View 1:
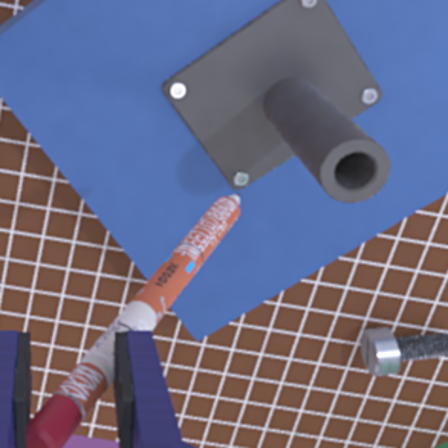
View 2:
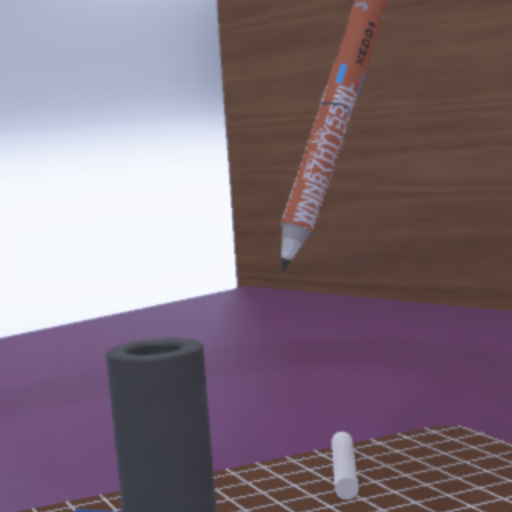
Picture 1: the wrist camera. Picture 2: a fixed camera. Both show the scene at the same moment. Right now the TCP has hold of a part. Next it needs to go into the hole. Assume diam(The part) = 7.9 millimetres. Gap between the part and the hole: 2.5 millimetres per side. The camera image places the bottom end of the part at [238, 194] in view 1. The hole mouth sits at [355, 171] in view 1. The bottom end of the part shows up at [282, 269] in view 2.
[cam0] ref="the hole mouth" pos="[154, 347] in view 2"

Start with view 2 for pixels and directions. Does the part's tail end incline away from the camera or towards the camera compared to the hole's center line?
Away
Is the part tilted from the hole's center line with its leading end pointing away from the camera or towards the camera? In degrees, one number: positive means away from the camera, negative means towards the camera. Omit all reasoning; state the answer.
-20
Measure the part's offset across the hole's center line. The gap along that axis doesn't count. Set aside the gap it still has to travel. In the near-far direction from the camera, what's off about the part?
It's too far from the camera.
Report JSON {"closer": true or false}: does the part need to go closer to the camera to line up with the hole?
{"closer": true}
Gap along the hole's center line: 12 mm
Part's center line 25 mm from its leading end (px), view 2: [315, 172]
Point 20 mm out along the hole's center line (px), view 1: [379, 197]
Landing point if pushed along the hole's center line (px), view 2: [285, 317]
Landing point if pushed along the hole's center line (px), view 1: [230, 180]
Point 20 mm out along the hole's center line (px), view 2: [146, 258]
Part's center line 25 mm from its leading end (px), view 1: [209, 230]
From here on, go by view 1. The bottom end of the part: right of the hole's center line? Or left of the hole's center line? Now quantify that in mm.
Left, 39 mm
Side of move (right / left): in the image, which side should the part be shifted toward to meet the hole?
Right
